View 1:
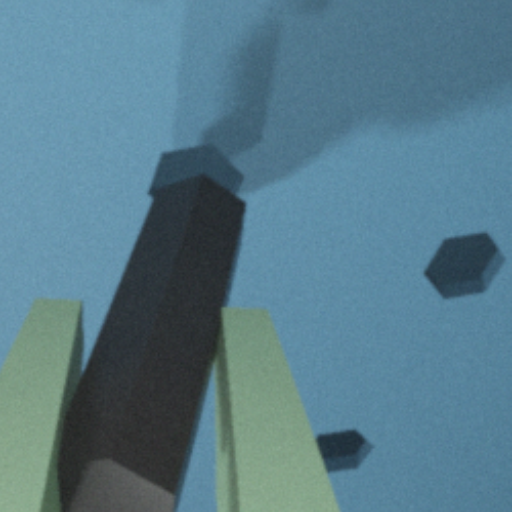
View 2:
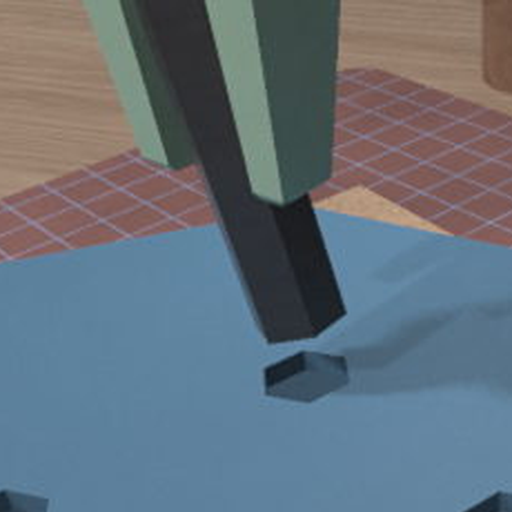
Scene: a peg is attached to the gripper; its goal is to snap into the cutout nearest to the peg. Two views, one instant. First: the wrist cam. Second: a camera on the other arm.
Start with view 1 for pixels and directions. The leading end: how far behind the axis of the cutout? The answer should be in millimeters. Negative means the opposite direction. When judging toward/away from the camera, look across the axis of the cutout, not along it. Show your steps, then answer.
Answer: View 1: leading end at (199, 216), cutout at (195, 185)
View 2: leading end at (301, 320), cutout at (305, 376)
Let g be the gap along the axis, d the offset away from view 1's camera, and s the offset to the right in view 1
s ≈ 0.6 mm
In view 1 it looks 4.6 mm out along the axis: 0.52 g + 0.86 d = 4.6
In view 2 it looks 8.5 mm out along the axis: 0.83 g - 0.4 d - 0.38 s = 8.5
Solving: g = 10.1 mm, d = -0.8 mm
Answer: -0.8
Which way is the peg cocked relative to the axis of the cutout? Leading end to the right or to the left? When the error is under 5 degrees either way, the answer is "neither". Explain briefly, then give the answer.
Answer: Leading end at (199, 216)
50 mm back along its center line: (110, 498)
If it were straight, that would be at (201, 501)
The difference has a component of 91.4 px to the left
At about 10.06 px/mm, that's 91.4 / 10.06 = 9.1 mm
Its back end leans asin(9.1 / 50) = 10° that way, so its leading end points to the right
Answer: right
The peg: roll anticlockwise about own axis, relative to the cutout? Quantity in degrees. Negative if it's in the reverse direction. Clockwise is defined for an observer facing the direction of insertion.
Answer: 15
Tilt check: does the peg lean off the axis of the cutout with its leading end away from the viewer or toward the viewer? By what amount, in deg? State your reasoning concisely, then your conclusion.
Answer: If it were straight, the peg would be seen about 34° from end-on
It's seen about 36° from end-on
Its back end leans 36 - 34 = 2° away from the viewer, so its leading end points toward the viewer
Answer: toward, 2 degrees
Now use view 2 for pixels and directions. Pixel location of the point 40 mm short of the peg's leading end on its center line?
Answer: (210, 58)
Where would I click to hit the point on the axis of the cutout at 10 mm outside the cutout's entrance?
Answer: (296, 322)
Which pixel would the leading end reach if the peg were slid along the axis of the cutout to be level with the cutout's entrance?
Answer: (311, 374)
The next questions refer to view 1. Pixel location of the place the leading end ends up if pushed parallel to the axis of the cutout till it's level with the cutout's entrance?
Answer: (199, 181)
